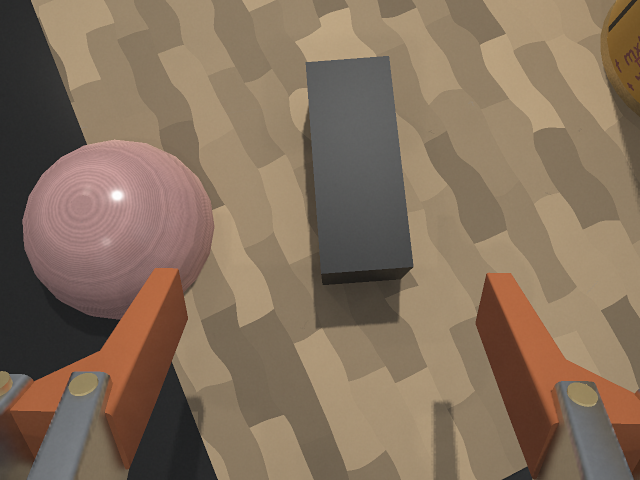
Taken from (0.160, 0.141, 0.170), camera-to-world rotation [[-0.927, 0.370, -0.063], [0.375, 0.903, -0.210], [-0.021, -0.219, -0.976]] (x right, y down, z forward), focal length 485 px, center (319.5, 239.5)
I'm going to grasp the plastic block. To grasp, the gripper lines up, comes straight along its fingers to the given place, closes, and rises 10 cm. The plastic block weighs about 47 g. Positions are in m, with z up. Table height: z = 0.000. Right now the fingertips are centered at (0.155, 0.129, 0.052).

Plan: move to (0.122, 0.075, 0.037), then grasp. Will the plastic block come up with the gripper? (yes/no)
no

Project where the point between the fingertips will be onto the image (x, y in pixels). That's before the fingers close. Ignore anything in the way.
(364, 94)
